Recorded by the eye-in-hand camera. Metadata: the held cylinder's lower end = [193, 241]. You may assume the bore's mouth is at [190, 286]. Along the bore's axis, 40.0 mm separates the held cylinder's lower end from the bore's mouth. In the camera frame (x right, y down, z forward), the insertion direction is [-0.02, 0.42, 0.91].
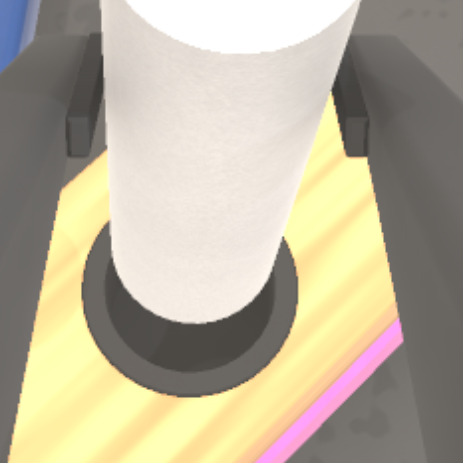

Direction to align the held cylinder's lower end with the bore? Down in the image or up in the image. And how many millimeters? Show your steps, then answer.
Tip at [193, 241], bore at [190, 286]
Gap along the axis ≈ 40.0 mm
Pushed straight in, it lands at [192, 309]
Its miss has a component of 23.1 px down in the image
Scale that way ≈ 5.63 px/mm
Offset = 23.1 / 5.63 = 4.1 mm
Answer: up, 4.1 mm
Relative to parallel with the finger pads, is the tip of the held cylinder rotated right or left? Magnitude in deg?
left, 3°
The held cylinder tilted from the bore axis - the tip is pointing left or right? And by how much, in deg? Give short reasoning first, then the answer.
Tip at [193, 241]
50 mm back along its center line: [209, 127]
If it were straight, that would be at [196, 118]
The difference has a component of 13.1 px right
At about 8.35 px/mm, that's 13.1 / 8.35 = 1.6 mm
Its rear end leans asin(1.6 / 50) = 2° that way, so its tip points left
Answer: left, 2°
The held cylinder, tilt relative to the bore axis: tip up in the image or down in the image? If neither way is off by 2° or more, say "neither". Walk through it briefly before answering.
Tip at [193, 241]
50 mm back along its center line: [209, 127]
If it were straight, that would be at [196, 118]
The difference has a component of 9.2 px down in the image
At about 7.78 px/mm, that's 9.2 / 7.78 = 1.2 mm
Its rear end leans asin(1.2 / 50) = 1° that way, so its tip points up in the image
Answer: neither
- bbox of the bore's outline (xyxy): [104, 205, 275, 371]
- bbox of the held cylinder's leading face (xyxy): [111, 163, 275, 322]
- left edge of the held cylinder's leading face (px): [111, 240]
